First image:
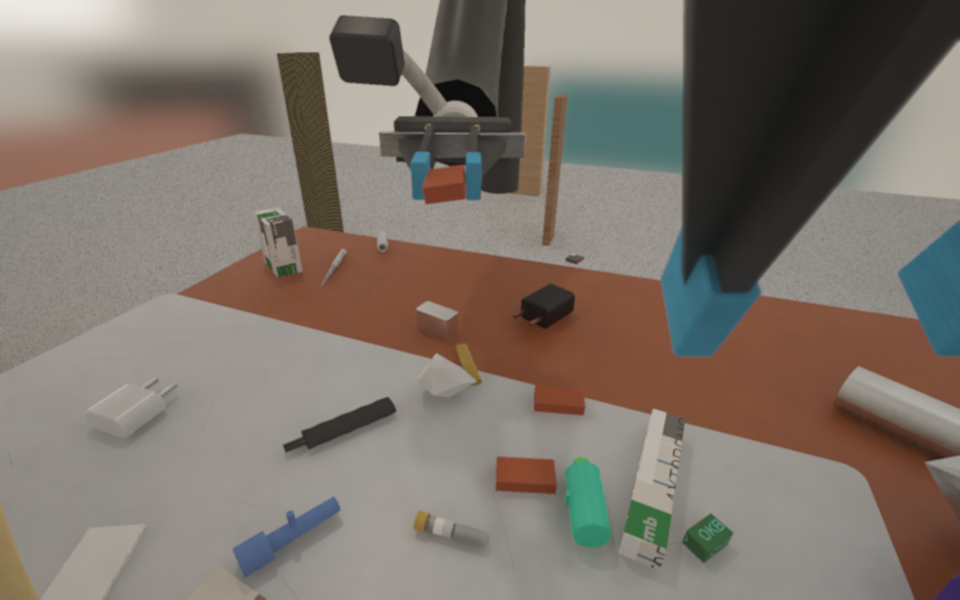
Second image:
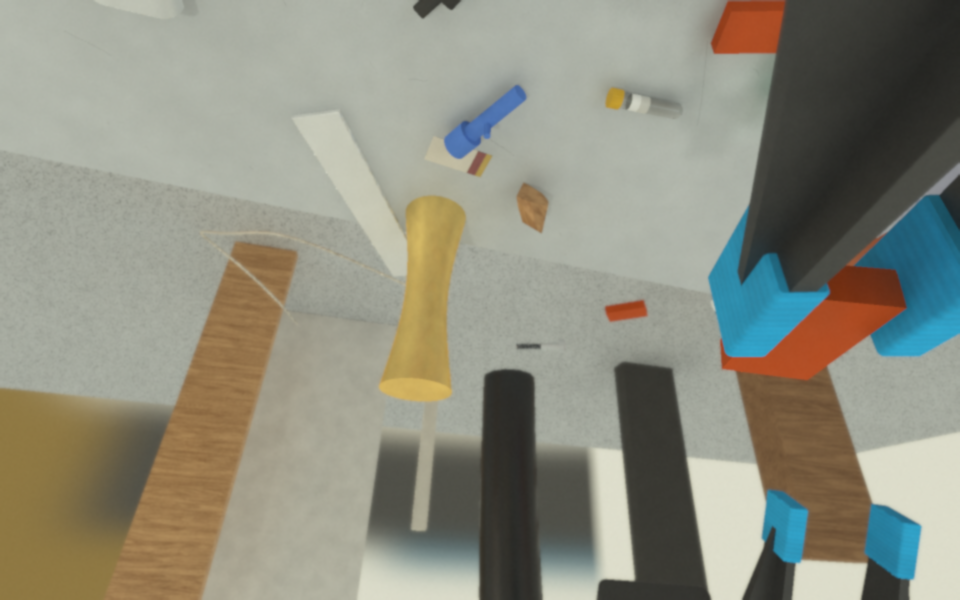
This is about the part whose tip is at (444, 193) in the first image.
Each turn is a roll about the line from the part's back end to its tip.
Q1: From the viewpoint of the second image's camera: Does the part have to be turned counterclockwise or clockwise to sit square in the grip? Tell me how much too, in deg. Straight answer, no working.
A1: counterclockwise, 8 degrees

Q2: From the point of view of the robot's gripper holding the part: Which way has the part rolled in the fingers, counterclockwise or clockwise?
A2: clockwise

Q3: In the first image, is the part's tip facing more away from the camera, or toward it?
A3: toward

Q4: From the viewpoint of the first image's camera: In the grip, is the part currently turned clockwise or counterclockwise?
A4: counterclockwise

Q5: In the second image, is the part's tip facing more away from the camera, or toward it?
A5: away
